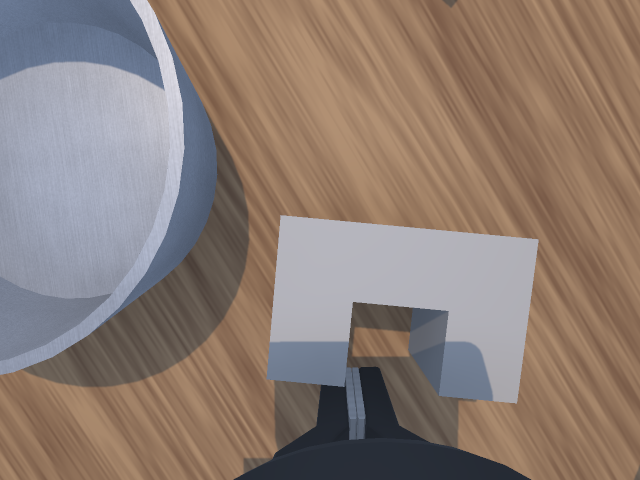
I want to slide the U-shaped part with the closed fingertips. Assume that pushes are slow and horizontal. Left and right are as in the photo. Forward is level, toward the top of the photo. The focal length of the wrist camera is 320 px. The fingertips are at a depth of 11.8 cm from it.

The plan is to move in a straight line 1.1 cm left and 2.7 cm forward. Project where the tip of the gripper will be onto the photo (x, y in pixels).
(322, 307)

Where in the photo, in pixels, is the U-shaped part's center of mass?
(389, 288)

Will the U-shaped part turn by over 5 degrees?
Yes
